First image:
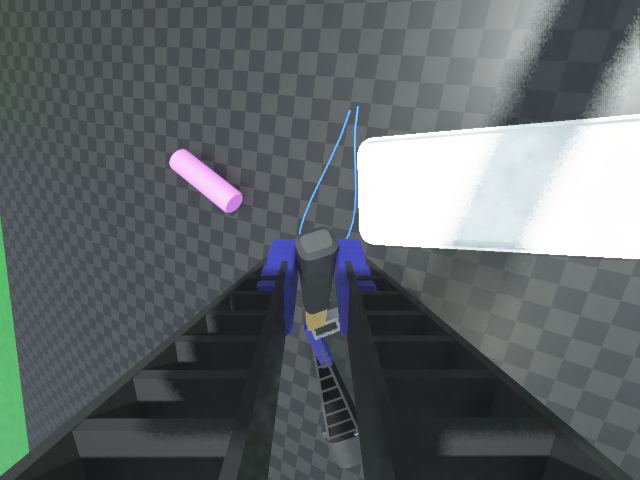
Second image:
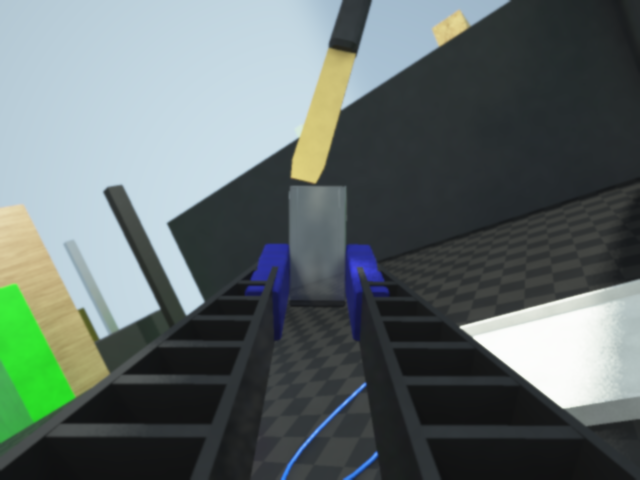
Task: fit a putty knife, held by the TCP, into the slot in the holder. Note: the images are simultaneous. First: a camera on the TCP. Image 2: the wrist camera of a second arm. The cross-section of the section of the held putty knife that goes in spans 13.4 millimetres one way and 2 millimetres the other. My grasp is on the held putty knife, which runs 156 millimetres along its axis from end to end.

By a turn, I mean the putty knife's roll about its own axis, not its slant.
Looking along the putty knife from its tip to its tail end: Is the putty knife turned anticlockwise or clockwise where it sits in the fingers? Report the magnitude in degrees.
19° clockwise
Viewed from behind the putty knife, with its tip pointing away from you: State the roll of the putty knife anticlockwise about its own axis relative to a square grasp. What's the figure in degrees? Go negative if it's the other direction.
19
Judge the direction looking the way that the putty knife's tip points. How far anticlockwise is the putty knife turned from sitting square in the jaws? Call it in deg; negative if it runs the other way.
19
